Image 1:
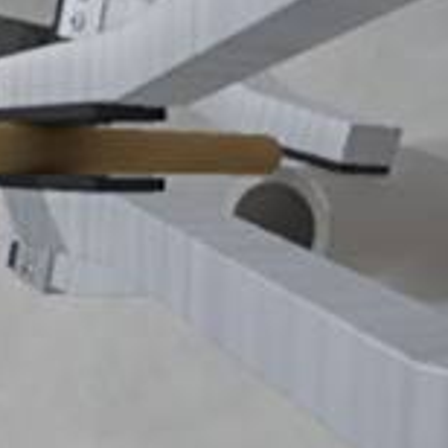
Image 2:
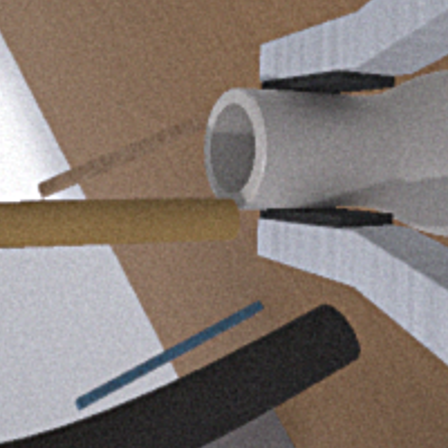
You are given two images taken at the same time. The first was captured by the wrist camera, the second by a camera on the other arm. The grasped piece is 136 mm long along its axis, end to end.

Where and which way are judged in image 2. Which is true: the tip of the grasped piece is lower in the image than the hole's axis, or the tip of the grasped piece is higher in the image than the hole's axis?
lower
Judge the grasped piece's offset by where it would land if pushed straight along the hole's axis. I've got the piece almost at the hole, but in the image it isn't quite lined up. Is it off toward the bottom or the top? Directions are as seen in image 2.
bottom
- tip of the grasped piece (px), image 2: [229, 218]
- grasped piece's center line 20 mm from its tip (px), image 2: [128, 221]
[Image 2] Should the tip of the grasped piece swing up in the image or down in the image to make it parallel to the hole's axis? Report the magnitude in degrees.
0°
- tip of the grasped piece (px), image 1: [263, 154]
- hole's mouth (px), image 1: [271, 226]
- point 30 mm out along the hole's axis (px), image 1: [162, 230]
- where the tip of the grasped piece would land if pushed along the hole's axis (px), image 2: [240, 218]
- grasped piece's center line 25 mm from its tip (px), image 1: [172, 152]
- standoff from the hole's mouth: 2.4 mm
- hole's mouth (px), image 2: [231, 148]
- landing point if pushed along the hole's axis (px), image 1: [271, 155]
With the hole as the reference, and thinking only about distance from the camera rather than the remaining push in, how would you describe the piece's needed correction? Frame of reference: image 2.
Further from the camera
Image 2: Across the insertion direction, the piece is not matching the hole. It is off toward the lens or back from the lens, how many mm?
Toward the lens, 3.2 mm.
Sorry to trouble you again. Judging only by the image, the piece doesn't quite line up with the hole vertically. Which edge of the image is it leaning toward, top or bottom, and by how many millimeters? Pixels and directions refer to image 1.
Top, 13.6 mm
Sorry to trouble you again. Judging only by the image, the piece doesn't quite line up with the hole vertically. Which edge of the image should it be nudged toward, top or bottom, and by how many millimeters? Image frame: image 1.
Bottom, 13.6 mm
